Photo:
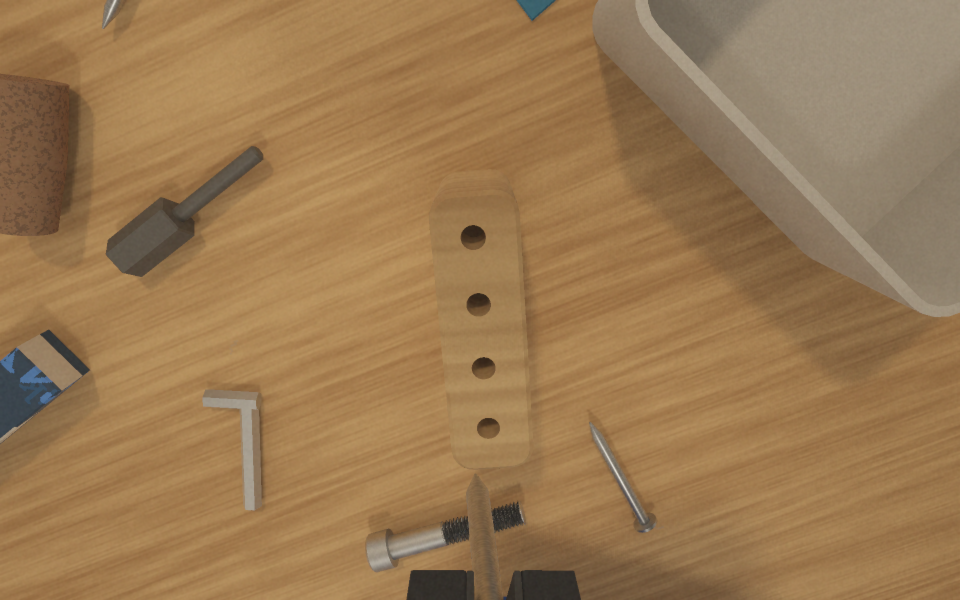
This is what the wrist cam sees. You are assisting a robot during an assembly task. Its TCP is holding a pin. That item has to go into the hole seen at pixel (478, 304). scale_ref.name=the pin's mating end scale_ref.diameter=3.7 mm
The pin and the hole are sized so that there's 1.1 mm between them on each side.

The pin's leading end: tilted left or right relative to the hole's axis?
left
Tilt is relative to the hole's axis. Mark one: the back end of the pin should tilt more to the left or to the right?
left
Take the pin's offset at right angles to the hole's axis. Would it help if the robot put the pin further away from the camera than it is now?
No
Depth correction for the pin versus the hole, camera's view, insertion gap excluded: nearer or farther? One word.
nearer
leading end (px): (475, 474)
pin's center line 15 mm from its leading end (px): (481, 530)
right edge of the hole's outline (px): (490, 304)
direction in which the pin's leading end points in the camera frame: [-0.07, -0.30, 0.95]
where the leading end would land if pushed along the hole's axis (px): (476, 356)
